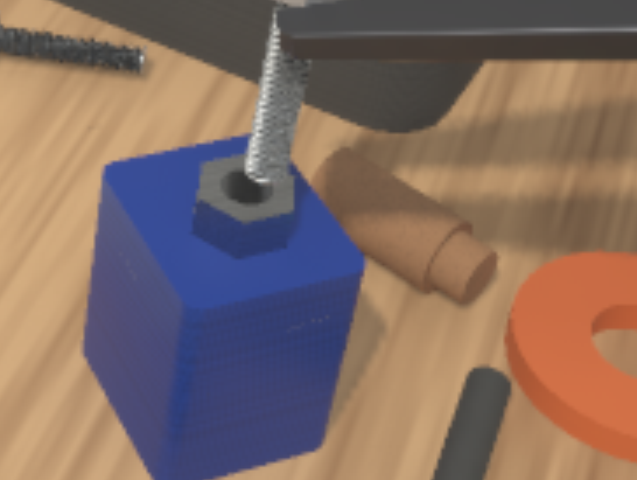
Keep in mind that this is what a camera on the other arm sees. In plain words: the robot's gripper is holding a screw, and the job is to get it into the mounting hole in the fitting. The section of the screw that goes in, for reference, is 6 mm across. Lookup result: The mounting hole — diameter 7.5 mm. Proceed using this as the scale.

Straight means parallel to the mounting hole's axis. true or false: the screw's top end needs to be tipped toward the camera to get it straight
true

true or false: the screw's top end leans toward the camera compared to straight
false

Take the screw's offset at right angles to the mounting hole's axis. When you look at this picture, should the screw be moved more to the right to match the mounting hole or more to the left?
left

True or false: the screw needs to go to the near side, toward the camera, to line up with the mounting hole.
False

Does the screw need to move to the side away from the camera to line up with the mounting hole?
Yes
